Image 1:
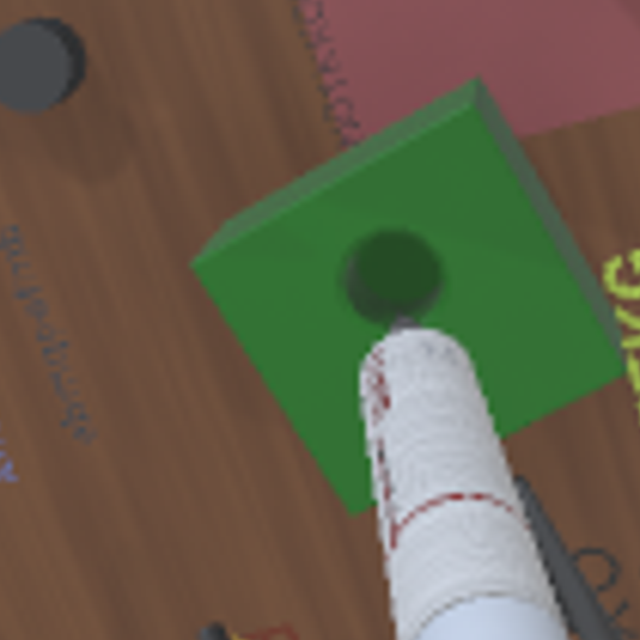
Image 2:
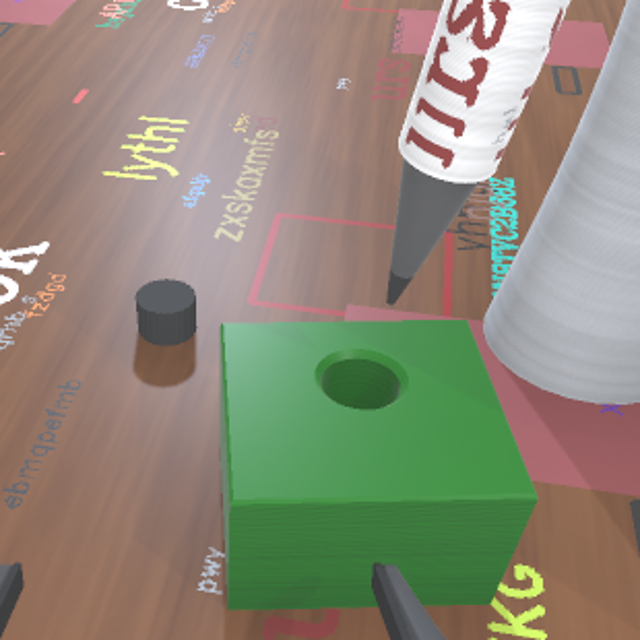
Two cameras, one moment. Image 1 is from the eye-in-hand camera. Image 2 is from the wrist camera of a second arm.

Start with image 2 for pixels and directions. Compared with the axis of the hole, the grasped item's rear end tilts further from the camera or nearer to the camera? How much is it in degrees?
Nearer, 4°

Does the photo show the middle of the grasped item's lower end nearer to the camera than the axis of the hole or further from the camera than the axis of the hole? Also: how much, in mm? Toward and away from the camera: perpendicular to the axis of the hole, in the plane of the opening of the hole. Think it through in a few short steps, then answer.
Image 2: leading end at (390,302), hole at (361,378)
Image 1: leading end at (401,318), hole at (392,284)
Let g be the gap along the axis, d the offset away from image 2's camera, and s the offset to the right in image 2
s ≈ 3.3 mm
In image 2 it looks 16.9 mm out along the axis: 0.78 g + 0.63 d - 0.01 s = 16.9
In image 1 it looks 5.4 mm out along the axis: 0.27 g - 0.8 d - 0.53 s = 5.4
Solving: g = 22.7 mm, d = -1.3 mm
Answer: Nearer, 1.3 mm
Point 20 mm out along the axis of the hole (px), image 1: (383,312)
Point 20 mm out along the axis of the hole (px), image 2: (373,307)
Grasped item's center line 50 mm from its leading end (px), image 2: (480,66)
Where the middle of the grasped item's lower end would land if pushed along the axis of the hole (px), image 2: (374,383)
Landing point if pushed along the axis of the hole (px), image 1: (410,285)
